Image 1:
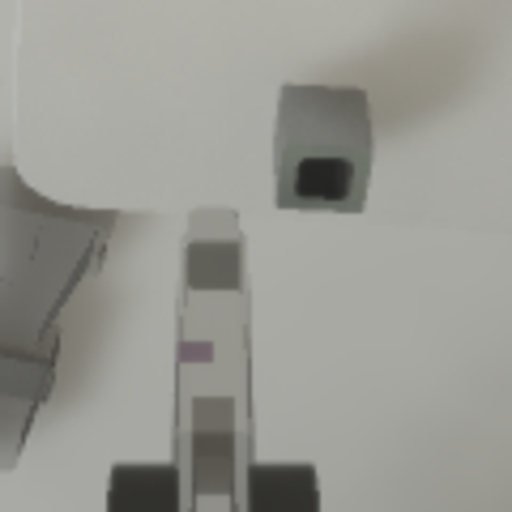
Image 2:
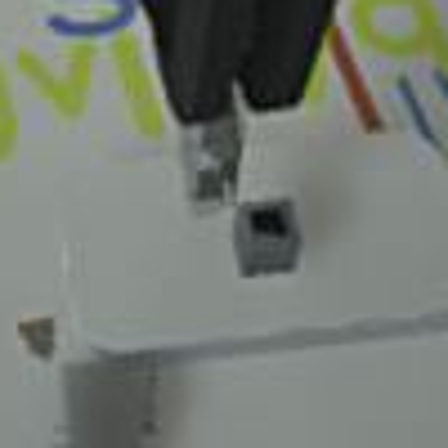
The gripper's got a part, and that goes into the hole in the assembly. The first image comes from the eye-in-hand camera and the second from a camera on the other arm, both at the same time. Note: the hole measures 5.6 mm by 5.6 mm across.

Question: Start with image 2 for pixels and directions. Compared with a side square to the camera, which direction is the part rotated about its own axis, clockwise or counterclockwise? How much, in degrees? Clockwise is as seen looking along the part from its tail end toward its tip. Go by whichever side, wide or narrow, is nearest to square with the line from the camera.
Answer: Can't tell exactly from this view: probably between 2.0 deg clockwise and 39.0 deg counterclockwise. A closer look or another angle would help.
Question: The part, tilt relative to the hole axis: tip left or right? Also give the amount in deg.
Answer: Right, 1.2 deg
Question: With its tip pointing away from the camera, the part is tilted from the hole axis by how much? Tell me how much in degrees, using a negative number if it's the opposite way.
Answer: -3.3
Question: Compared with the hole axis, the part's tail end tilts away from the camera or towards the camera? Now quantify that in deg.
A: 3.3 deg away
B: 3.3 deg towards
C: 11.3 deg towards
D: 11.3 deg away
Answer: A
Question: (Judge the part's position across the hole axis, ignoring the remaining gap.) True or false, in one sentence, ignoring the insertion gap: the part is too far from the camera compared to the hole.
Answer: False, it is not too far from the camera.
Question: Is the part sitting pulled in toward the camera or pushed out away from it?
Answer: Pulled in toward the camera, 3 mm.
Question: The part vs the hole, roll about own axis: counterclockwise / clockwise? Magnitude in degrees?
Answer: Counterclockwise, 4.6 deg
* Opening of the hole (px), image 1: (324, 178)
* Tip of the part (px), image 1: (213, 223)
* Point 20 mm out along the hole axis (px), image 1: (338, 358)
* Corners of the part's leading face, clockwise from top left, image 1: (191, 207), (235, 207), (234, 240), (192, 240)
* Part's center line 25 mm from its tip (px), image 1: (213, 464)
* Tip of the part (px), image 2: (202, 205)
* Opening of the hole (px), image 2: (268, 223)
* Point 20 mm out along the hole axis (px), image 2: (285, 146)
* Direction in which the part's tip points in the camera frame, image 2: [-0.01, 0.57, 0.82]
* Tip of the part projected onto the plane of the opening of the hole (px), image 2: (199, 230)
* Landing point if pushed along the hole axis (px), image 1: (213, 169)
